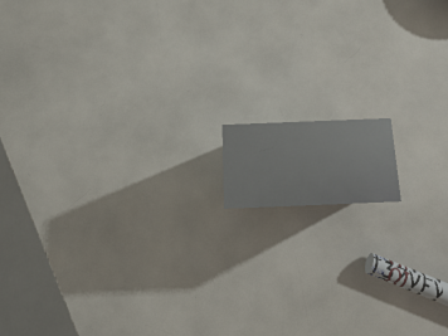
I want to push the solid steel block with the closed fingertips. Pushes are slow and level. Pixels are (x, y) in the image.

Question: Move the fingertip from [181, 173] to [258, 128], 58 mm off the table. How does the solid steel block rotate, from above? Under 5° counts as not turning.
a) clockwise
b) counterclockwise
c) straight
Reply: a
